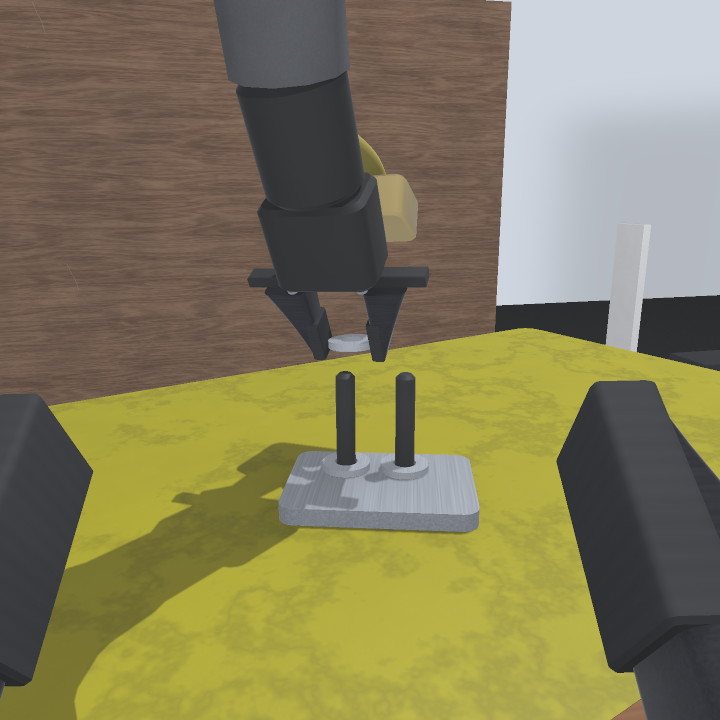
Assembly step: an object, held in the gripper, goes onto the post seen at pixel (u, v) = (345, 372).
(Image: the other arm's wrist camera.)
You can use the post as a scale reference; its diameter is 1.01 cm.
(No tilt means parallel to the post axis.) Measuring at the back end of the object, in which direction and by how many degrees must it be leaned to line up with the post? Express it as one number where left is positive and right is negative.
-2°
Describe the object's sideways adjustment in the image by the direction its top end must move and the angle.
Right, 2°
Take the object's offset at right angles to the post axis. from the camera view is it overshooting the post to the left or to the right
to the right
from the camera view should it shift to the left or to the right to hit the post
to the left
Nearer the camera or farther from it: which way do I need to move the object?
Nearer the camera.
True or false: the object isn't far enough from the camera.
False
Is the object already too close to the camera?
No
